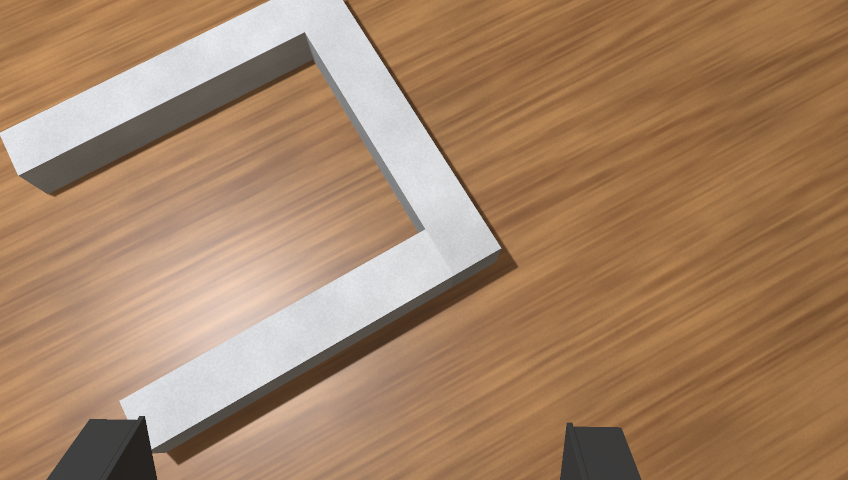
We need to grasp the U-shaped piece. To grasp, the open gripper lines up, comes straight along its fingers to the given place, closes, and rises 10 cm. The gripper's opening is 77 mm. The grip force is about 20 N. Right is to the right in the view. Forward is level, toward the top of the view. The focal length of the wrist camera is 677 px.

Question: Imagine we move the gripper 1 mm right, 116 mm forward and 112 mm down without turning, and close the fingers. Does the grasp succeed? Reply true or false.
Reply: false

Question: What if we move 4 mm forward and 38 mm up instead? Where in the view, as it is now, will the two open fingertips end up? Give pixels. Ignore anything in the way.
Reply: (47, 429) and (614, 438)
